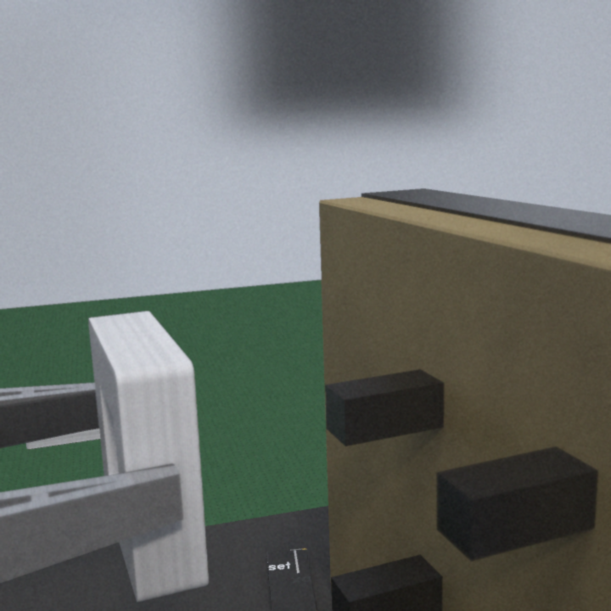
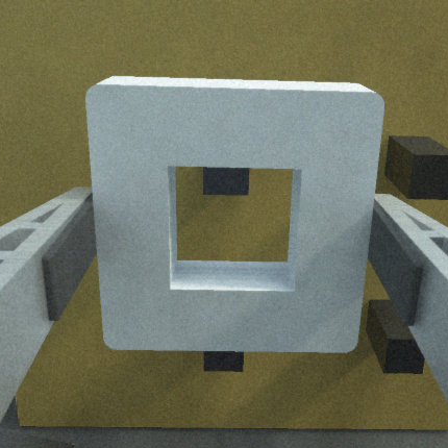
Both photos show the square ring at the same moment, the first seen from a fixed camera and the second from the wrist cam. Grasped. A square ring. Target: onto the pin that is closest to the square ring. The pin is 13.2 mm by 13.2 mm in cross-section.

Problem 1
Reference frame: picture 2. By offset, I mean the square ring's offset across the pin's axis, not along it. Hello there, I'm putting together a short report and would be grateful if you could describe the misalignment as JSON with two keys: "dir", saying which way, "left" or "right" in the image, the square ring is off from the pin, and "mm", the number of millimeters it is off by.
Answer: {"dir": "right", "mm": 2.1}
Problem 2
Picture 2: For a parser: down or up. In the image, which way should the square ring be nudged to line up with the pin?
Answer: down
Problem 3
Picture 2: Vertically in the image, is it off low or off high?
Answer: High
